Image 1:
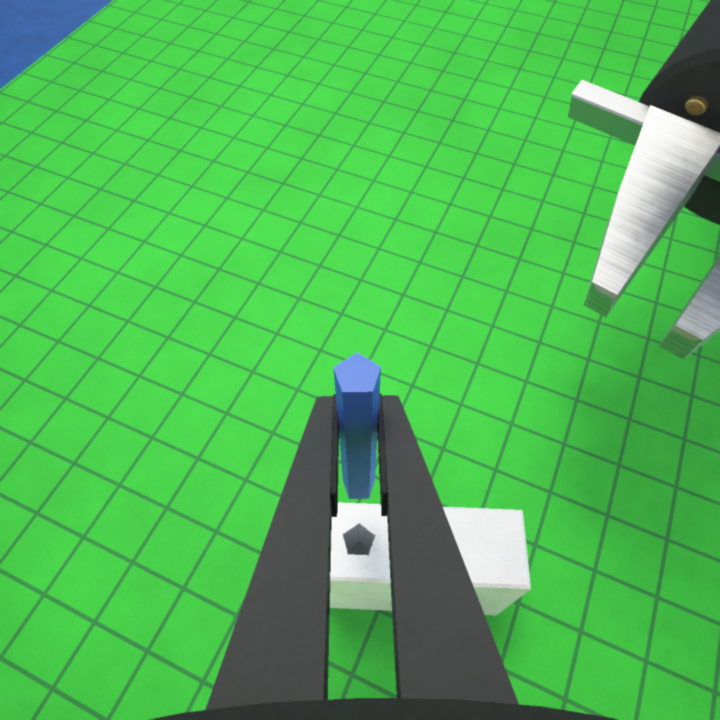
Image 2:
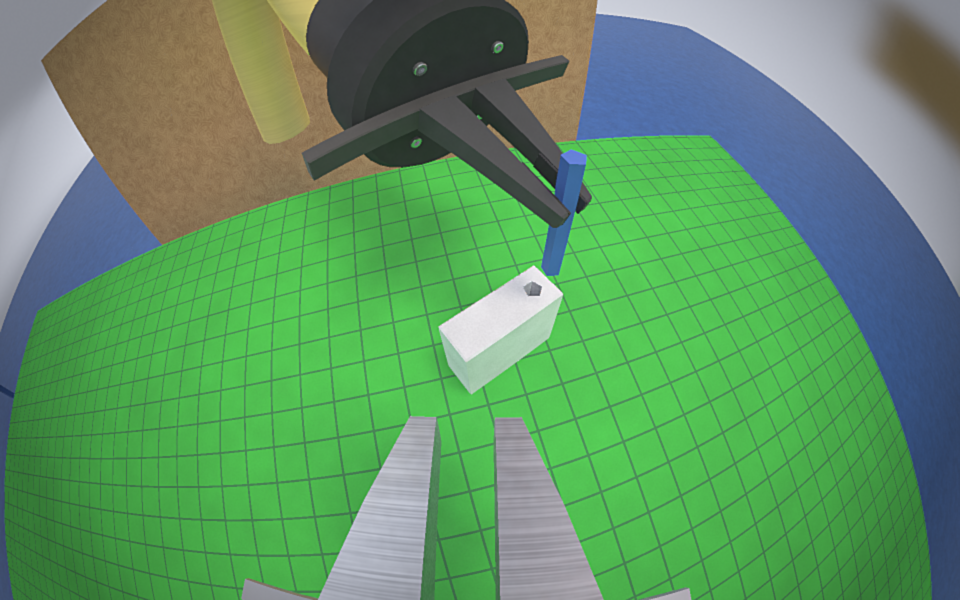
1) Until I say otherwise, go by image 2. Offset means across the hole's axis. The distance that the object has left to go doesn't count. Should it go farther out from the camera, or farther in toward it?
Farther out from the camera, 4.5 mm.
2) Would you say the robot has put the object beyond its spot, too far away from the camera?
No
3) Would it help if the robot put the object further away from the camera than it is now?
Yes
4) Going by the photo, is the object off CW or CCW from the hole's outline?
It's off 3° CCW.
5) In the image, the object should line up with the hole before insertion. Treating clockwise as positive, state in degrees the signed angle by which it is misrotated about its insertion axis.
-3°
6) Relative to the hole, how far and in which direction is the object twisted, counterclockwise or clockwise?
It's twisted 3° counterclockwise.
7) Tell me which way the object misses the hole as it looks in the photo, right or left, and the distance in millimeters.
Right, 6.0 millimeters
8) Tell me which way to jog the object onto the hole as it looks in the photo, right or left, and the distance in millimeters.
Left, 6.0 millimeters
